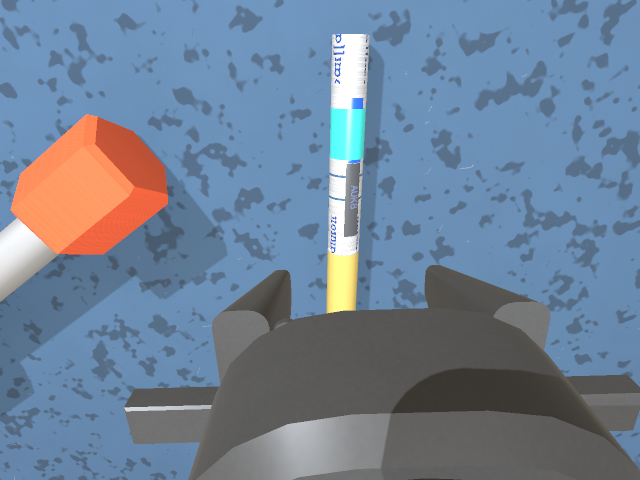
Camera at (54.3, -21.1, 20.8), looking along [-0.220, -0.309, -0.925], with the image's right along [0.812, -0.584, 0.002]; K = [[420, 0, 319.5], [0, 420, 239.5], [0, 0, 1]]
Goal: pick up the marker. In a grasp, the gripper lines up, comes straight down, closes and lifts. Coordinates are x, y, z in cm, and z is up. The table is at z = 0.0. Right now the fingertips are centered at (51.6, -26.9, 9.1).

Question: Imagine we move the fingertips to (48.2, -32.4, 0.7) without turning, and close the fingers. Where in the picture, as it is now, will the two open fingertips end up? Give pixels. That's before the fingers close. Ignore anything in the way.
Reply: (310, 316) and (386, 314)

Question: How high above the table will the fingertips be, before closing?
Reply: 0.7 cm

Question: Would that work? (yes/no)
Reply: yes
